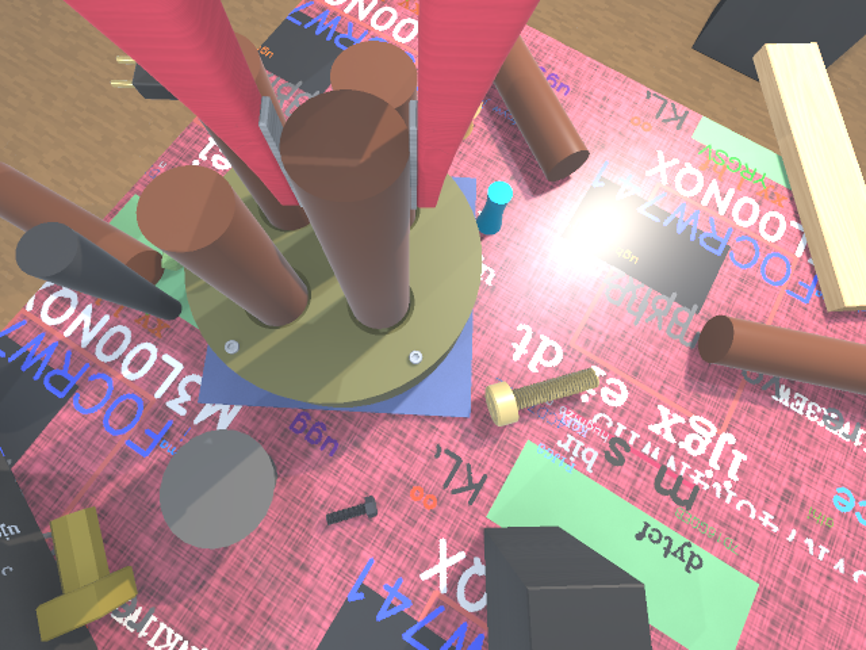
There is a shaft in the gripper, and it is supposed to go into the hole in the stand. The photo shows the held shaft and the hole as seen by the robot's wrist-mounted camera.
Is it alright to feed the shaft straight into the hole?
Yes. It's lined up and straight, so guide it straight in.

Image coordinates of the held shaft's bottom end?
[379, 300]

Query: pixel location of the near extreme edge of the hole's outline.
[387, 330]

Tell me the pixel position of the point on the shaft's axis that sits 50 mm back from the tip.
[370, 257]

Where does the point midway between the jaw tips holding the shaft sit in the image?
[359, 197]

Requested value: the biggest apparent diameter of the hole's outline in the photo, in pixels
59 px

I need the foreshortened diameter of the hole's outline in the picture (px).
56 px

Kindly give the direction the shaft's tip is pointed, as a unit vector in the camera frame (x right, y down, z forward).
[-0.04, 0.23, 0.97]

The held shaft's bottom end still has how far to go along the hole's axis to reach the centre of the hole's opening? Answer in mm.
4 mm

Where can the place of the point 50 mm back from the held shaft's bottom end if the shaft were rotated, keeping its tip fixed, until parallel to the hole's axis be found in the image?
[369, 257]

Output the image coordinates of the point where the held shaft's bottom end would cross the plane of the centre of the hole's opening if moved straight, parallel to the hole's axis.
[380, 302]

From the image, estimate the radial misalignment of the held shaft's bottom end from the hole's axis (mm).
0 mm
